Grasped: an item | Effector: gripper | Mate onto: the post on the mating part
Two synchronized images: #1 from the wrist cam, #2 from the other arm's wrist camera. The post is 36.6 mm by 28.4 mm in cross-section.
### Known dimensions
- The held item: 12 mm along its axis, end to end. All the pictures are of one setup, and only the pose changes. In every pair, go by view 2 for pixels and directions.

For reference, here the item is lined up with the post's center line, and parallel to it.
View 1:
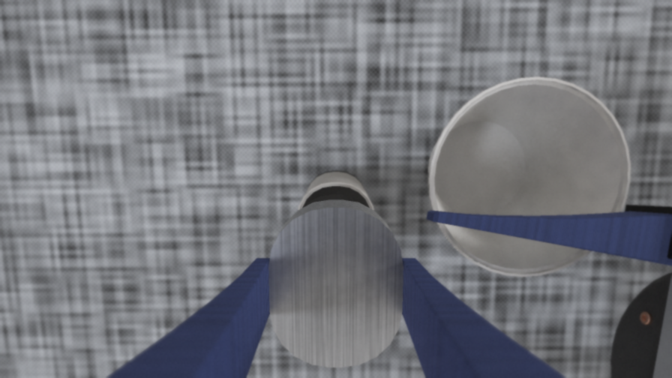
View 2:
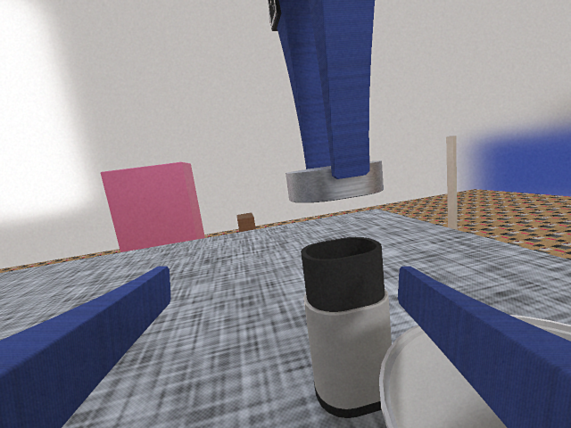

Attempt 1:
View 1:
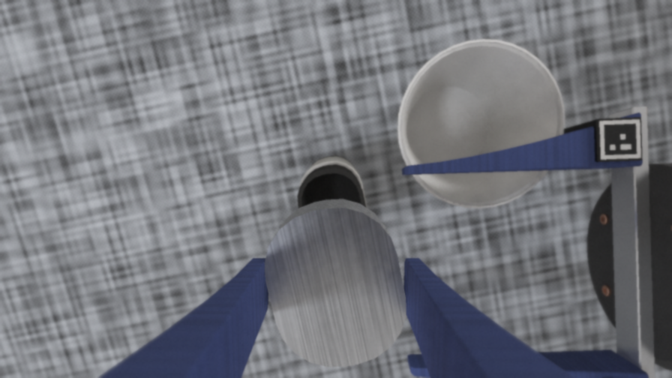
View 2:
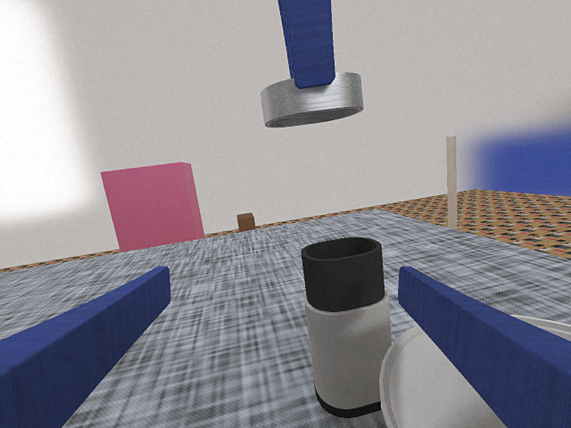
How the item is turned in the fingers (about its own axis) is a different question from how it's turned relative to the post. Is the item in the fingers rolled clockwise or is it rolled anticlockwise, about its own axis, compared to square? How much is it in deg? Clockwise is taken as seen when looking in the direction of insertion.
12 degrees anticlockwise
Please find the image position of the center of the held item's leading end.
(313, 118)
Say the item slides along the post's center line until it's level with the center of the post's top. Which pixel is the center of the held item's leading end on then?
(327, 250)
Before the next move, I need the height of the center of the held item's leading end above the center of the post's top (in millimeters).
58.3
